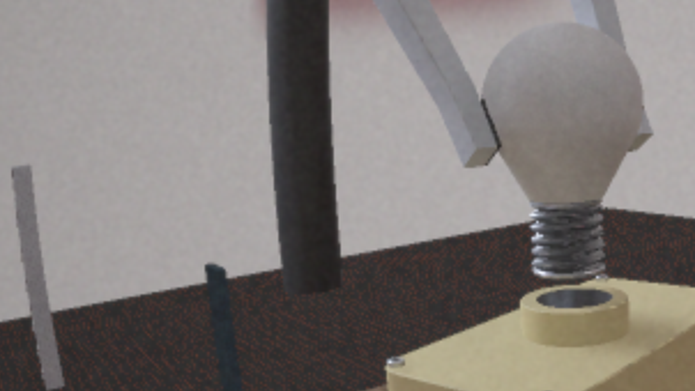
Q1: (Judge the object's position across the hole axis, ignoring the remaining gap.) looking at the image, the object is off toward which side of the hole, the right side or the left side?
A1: the left side

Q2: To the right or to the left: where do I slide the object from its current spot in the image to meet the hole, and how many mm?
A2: To the right, 1.5 mm
